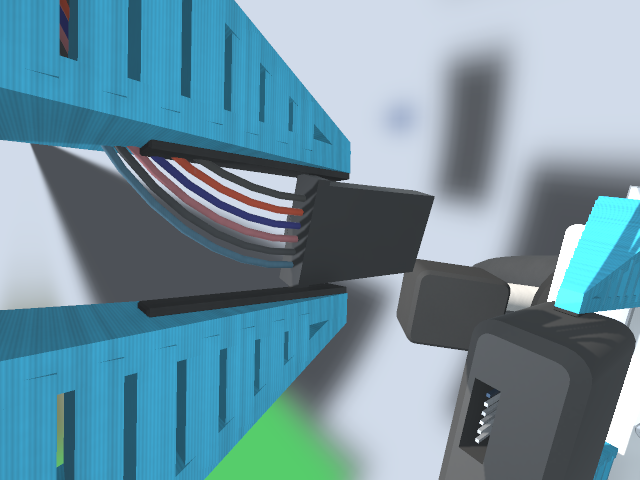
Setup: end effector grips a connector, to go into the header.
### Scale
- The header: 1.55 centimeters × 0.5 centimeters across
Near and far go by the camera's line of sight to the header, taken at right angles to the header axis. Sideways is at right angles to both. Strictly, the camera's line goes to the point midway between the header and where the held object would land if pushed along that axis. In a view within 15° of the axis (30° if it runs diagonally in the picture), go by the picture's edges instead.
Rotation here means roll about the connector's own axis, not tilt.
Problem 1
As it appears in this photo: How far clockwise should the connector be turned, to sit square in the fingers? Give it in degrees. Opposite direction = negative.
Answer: -18
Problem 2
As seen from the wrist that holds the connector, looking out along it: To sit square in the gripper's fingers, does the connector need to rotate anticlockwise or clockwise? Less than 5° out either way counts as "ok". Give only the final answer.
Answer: anticlockwise
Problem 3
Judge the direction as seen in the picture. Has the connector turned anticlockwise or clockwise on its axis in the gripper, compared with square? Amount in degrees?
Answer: clockwise, 18°
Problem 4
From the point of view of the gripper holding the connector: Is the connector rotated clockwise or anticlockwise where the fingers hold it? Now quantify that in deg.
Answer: clockwise, 18°
